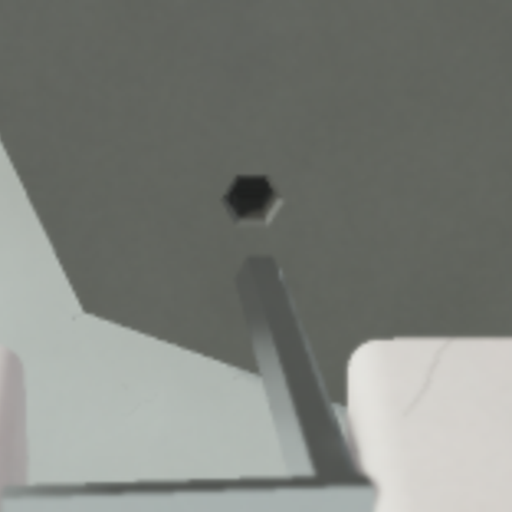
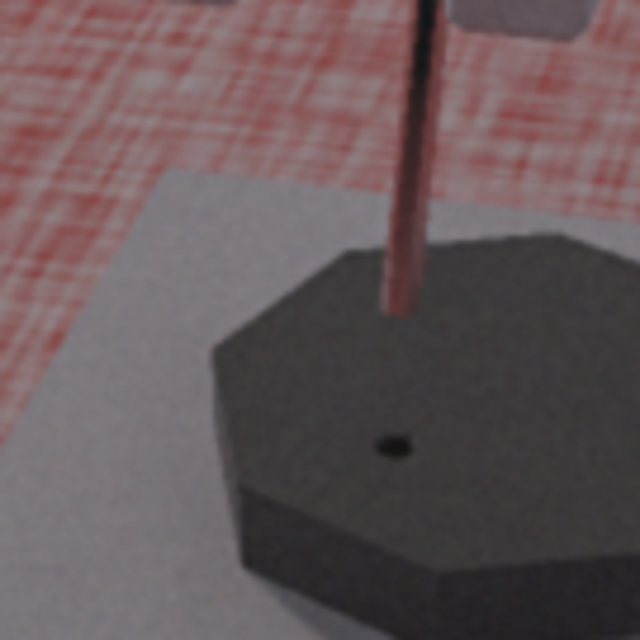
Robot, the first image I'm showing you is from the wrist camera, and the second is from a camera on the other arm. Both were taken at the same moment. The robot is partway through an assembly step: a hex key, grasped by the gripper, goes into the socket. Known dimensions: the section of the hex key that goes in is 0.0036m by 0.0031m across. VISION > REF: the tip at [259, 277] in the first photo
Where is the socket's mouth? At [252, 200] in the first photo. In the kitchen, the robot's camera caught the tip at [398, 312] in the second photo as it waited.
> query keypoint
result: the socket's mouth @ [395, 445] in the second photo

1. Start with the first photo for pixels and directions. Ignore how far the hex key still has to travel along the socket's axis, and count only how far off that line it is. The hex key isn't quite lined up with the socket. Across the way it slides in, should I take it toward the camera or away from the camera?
away

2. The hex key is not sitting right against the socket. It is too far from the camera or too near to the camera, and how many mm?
Too near to the camera, by 0.7 mm.

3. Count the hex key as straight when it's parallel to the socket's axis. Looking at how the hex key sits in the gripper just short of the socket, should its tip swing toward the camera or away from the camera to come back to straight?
Its tip should swing 11° toward the camera.

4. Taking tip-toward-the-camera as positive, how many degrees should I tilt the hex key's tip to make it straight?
11 degrees

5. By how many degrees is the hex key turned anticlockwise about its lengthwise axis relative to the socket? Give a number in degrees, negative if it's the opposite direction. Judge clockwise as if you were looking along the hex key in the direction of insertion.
0
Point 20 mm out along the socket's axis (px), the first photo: [261, 319]
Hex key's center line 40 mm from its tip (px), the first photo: [320, 468]
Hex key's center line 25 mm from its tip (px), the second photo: [425, 54]
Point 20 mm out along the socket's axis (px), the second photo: [397, 270]
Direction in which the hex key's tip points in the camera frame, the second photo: [-0.07, 0.88, 0.46]
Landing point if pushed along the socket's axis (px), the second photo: [397, 440]
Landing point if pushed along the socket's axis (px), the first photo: [253, 191]
